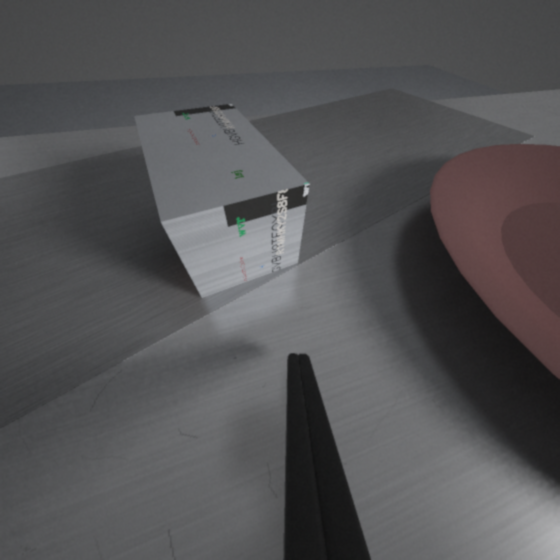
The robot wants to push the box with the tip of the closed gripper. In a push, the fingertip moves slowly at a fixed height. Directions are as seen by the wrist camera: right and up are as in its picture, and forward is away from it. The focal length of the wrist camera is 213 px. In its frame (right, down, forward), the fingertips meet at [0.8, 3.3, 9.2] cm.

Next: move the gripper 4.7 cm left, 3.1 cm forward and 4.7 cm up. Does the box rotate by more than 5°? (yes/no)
yes
